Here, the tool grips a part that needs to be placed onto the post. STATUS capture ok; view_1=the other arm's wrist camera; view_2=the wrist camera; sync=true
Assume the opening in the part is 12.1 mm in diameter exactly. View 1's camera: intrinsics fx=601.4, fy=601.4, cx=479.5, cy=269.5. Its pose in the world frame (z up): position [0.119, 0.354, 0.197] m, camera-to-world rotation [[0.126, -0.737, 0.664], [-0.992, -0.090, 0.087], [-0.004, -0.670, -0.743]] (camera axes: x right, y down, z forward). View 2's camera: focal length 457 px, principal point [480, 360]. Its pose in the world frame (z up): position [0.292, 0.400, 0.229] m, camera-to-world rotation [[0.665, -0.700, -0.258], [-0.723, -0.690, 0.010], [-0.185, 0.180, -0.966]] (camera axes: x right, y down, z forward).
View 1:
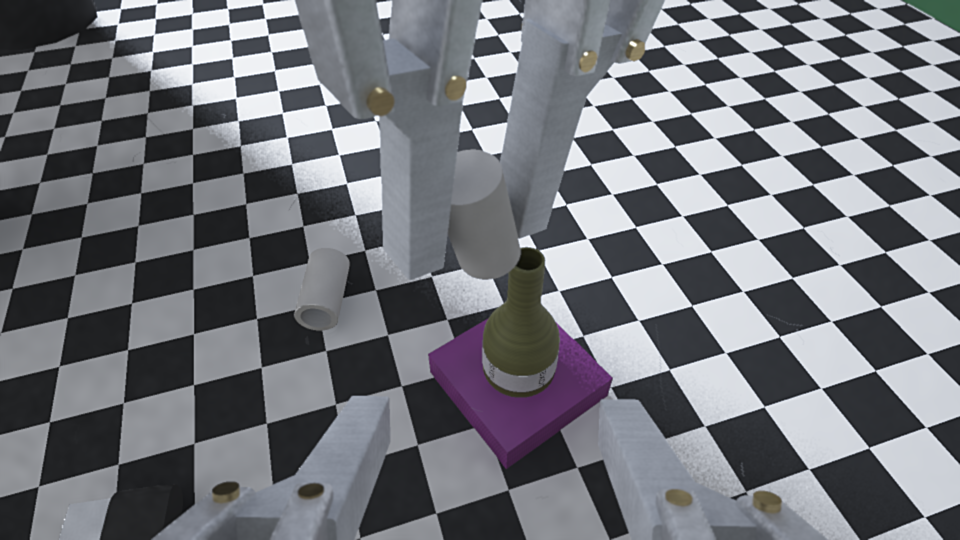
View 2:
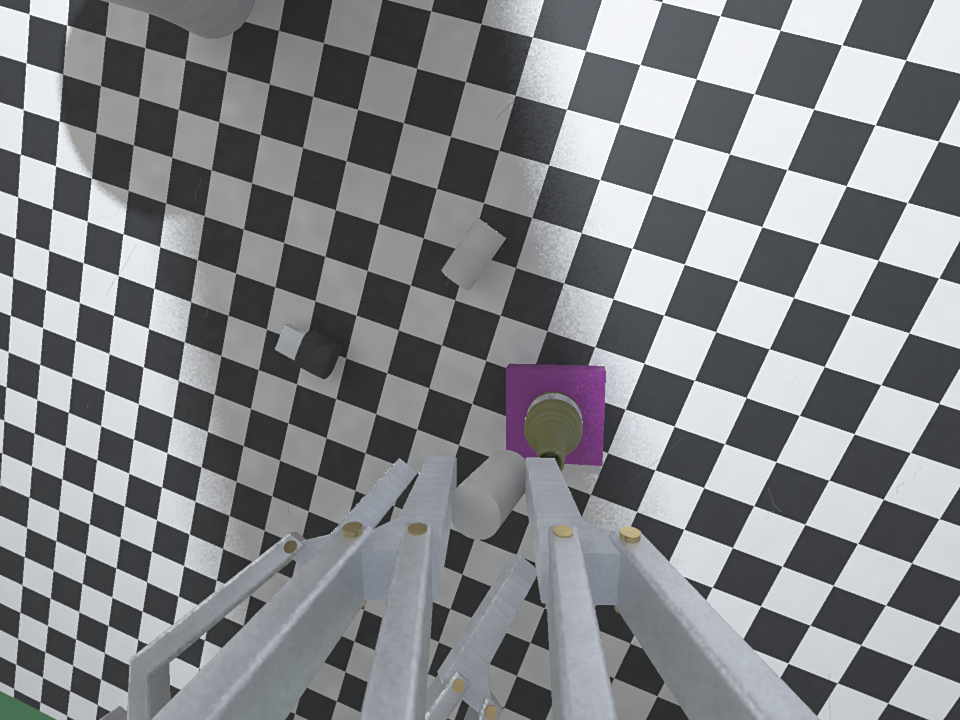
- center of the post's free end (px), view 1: [527, 259]
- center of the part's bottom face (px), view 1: [489, 254]
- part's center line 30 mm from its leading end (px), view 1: [465, 177]
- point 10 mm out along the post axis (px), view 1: [529, 234]
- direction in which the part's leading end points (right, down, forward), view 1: [0.19, 0.56, 0.80]
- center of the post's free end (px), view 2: [549, 463]
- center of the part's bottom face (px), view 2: [508, 472]
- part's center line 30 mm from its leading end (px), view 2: [473, 511]
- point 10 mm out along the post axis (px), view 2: [548, 474]
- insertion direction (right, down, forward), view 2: [0.19, -0.18, 0.97]
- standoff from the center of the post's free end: 10.8 mm
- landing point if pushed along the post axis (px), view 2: [512, 460]
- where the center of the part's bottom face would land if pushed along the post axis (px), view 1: [489, 280]
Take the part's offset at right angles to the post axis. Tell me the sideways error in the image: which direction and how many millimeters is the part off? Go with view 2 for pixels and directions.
Left, 13.7 mm
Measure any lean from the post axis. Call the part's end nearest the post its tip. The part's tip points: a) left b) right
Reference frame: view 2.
b
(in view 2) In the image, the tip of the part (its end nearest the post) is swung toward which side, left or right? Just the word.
right
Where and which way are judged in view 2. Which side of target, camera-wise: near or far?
Far.
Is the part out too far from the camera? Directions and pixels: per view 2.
Yes
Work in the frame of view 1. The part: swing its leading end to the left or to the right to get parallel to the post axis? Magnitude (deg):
left, 10°
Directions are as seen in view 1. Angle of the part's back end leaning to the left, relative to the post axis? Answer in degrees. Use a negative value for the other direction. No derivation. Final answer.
+10
